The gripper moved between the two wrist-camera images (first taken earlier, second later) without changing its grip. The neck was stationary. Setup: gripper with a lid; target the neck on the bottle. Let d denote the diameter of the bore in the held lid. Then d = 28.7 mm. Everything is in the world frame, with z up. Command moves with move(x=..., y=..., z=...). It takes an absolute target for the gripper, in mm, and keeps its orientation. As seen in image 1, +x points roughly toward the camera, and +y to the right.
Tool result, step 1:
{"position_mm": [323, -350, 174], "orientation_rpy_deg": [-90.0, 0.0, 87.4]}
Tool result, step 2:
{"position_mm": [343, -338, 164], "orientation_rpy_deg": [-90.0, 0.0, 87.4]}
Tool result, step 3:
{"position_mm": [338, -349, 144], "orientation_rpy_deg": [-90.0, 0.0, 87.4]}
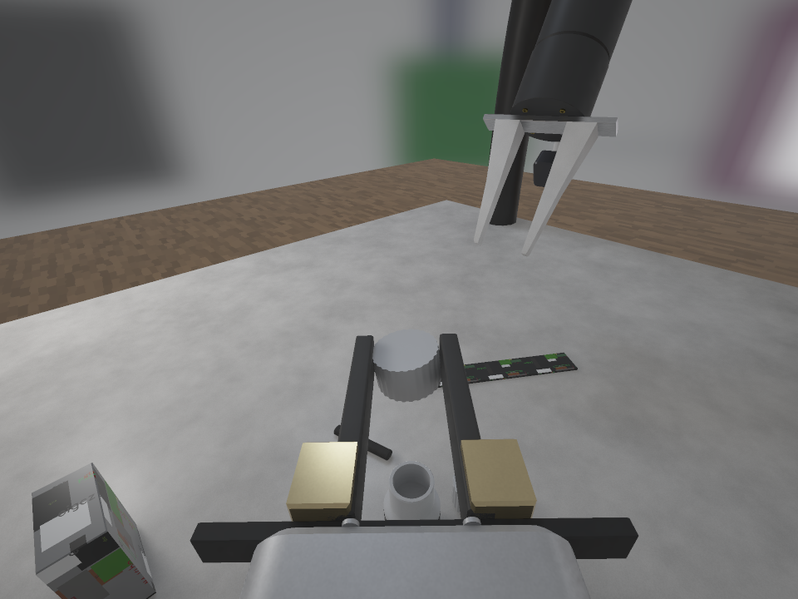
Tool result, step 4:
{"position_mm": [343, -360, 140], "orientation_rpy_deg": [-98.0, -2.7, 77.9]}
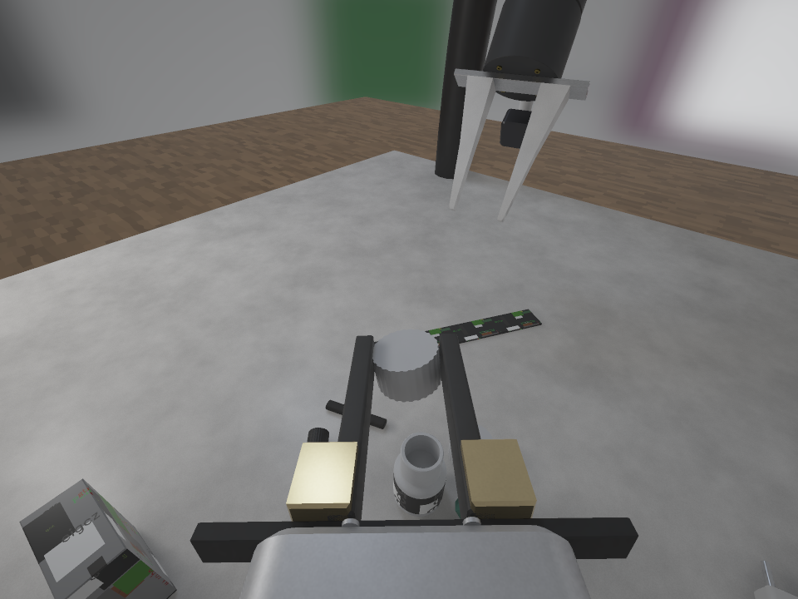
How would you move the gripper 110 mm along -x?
move(x=233, y=-360, z=140)

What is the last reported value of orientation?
[-98.0, -2.7, 77.9]
